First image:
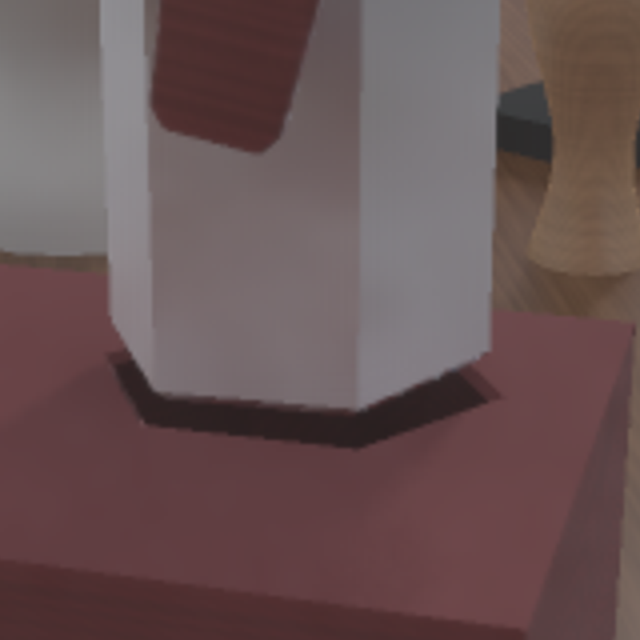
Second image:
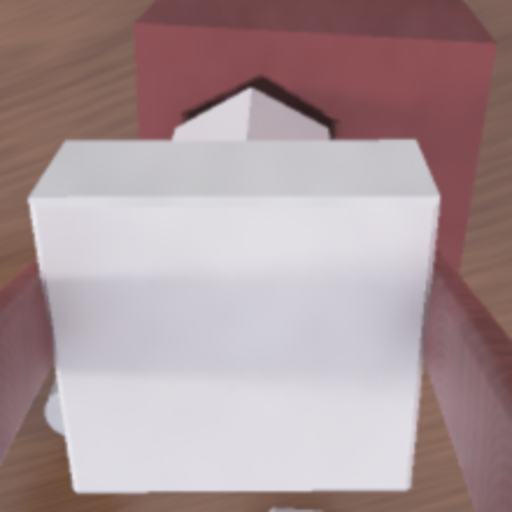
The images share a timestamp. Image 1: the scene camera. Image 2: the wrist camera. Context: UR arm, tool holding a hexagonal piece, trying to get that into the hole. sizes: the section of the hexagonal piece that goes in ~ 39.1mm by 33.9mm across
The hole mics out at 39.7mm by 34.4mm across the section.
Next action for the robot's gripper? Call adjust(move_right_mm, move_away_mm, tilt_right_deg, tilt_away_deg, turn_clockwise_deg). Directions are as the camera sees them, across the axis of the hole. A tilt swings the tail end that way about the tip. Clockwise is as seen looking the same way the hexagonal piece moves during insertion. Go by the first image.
adjust(0.3, -1.6, 1, 4, 2)

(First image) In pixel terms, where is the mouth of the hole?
(297, 375)

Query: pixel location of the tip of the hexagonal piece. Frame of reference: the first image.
(295, 346)

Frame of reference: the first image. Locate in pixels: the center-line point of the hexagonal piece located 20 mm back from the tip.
(295, 156)

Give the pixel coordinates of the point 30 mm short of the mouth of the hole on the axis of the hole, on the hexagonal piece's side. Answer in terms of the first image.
(302, 81)

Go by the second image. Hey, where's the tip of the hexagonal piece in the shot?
(252, 165)

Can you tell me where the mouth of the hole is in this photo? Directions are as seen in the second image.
(260, 157)

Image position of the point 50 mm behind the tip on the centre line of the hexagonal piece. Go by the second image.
(243, 306)

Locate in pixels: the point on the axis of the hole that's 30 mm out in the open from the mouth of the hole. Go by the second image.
(246, 227)

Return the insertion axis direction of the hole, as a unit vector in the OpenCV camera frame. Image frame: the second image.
[0.05, -0.38, 0.92]

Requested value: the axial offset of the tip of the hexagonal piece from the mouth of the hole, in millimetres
2.6 mm

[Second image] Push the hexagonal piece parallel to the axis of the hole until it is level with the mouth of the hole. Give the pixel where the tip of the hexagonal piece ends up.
(253, 160)

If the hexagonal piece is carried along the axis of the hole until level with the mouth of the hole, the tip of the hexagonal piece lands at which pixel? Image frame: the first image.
(295, 370)
